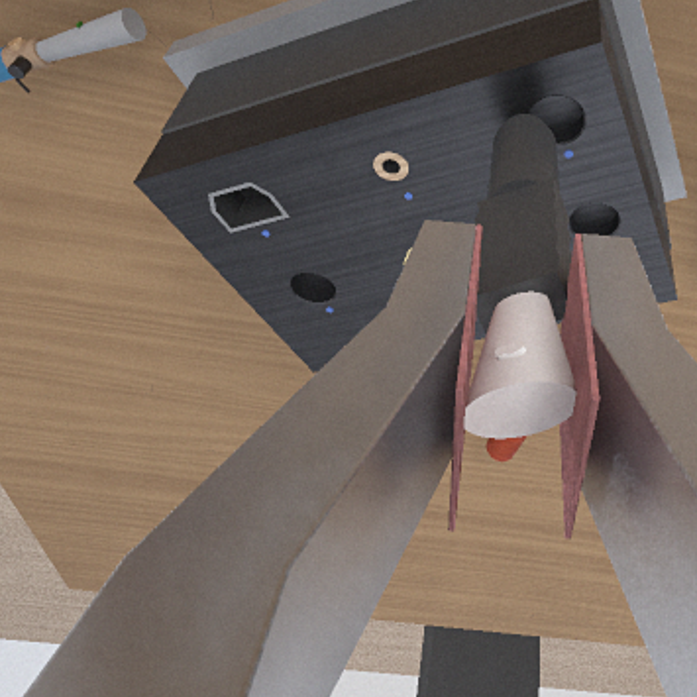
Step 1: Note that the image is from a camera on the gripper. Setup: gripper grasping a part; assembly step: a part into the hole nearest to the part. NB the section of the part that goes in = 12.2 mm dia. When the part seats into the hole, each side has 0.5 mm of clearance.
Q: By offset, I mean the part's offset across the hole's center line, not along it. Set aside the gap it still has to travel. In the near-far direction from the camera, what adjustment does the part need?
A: Move it nearer the camera.
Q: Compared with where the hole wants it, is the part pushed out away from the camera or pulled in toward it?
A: Pushed out
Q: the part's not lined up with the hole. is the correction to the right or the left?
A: to the right
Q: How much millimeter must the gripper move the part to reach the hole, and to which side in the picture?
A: 7.3 mm to the right
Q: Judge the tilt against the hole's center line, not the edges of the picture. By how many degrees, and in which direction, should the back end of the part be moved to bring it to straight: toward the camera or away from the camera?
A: 13.8°, away from the camera
